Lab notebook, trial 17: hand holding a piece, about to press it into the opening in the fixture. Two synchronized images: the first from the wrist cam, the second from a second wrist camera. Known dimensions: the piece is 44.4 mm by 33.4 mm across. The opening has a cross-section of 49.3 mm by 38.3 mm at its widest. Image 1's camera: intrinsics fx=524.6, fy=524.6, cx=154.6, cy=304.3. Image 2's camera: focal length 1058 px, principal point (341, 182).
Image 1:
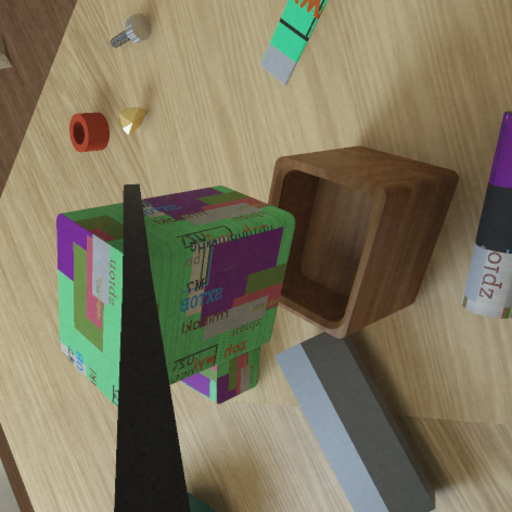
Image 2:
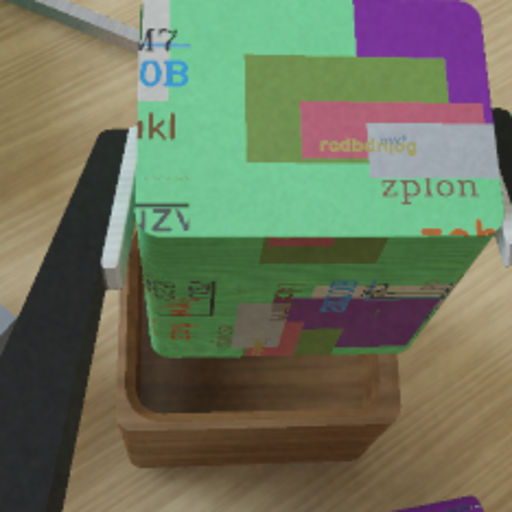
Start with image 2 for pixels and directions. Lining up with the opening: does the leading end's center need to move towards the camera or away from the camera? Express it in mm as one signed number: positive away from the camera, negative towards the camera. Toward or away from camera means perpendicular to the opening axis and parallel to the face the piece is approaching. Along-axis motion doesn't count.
0
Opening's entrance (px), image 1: (309, 247)
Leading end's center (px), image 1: (242, 264)
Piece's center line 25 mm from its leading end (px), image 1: (183, 282)
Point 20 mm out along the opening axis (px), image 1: (273, 258)
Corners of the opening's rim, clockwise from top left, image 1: (282, 166), (375, 197), (337, 329), (259, 286)
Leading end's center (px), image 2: (282, 261)
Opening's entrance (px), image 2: (259, 315)
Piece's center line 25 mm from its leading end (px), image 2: (295, 207)
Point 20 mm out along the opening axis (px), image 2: (265, 285)
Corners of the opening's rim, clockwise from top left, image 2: (139, 227), (371, 227), (383, 406), (134, 412)
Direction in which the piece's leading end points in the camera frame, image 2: [-0.13, 0.39, 0.91]
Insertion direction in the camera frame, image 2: [-0.13, 0.39, 0.91]
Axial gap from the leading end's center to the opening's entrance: 36 mm
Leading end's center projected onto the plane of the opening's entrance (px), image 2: (267, 318)
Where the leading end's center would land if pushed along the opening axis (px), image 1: (312, 243)

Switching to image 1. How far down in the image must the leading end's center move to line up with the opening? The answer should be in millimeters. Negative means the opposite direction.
+1
